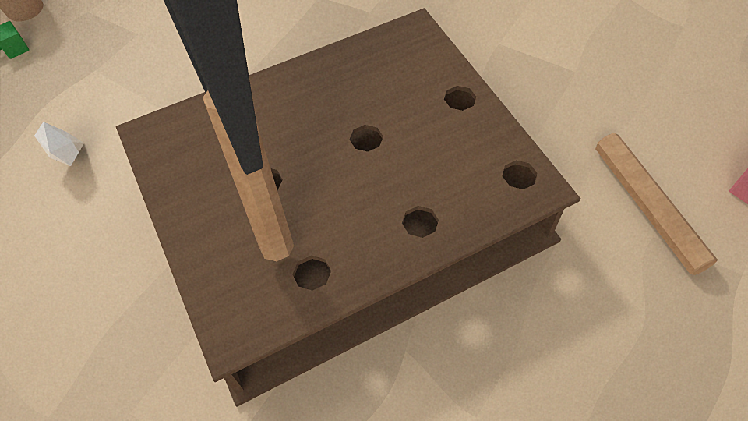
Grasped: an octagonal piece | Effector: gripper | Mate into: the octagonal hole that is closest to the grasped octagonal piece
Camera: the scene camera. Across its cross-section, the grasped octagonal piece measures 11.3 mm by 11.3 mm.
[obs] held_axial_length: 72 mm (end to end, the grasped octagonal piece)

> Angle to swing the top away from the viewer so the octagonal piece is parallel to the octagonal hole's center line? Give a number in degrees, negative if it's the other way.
-8
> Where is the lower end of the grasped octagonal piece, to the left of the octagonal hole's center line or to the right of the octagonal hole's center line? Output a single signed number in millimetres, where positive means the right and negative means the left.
-9.2
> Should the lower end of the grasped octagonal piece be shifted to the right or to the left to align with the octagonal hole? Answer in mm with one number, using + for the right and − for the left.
9.2
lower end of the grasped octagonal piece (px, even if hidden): (277, 248)
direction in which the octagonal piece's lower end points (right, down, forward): [0.07, 0.63, 0.77]
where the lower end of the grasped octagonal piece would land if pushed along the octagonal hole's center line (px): (280, 257)
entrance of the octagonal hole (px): (311, 272)
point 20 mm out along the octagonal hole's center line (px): (305, 247)
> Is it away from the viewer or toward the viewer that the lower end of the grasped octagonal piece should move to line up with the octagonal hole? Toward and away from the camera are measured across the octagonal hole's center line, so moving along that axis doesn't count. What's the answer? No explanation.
toward
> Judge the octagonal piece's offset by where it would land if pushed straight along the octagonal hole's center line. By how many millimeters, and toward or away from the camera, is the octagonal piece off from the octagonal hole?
9.9 mm away from the camera.
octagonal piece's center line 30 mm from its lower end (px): (258, 194)
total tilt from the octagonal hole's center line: 8 degrees
